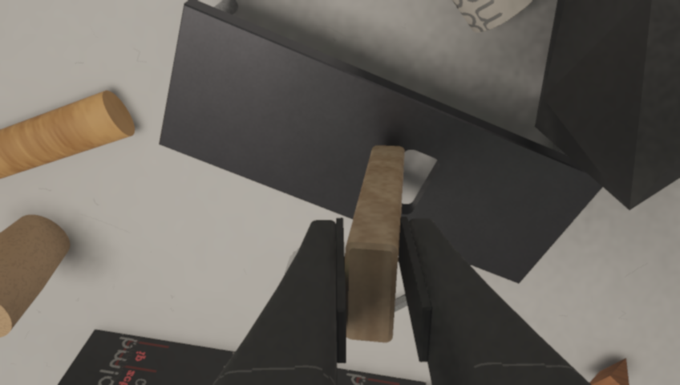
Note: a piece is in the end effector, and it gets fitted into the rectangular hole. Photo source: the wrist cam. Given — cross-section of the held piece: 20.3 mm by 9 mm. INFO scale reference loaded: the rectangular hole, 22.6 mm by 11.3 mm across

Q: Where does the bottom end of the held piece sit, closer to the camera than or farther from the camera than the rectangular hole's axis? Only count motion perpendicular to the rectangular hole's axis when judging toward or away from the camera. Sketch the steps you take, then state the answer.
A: Tip at (387,179), rectangular hole at (408,183)
Gap along the axis ≈ 8.3 mm
Pushed straight in, it lands at (388,164)
Its miss has a component of 17.8 px closer to the camera
Scale that way ≈ 2.82 px/mm
Offset = 17.8 / 2.82 = 6.3 mm
Final answer: Closer

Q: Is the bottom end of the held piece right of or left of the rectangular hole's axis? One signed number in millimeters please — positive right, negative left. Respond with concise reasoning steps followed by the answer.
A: Tip at (387,179), rectangular hole at (408,183)
Gap along the axis ≈ 8.3 mm
Pushed straight in, it lands at (388,164)
Its miss has a component of 21.0 px left
Scale that way ≈ 3.37 px/mm
Offset = 21.0 / 3.37 = 6.2 mm
Final answer: -6.2

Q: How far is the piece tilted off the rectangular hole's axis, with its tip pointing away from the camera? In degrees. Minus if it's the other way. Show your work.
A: If it were straight, the piece would be seen about 34° from end-on
It's seen about 20° from end-on
Its rear end leans 34 - 20 = 14° closer to the camera, so its tip points farther from the camera
Final answer: 14

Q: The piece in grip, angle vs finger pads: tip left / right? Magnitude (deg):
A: 8° right

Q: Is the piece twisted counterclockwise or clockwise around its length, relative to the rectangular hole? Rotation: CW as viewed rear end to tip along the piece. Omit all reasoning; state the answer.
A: Counterclockwise

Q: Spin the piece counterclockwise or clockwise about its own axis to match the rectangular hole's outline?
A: Clockwise

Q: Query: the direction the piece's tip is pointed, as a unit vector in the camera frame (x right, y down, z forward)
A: [0.13, -0.37, 0.92]

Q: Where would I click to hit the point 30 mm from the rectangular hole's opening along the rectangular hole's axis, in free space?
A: (404,249)
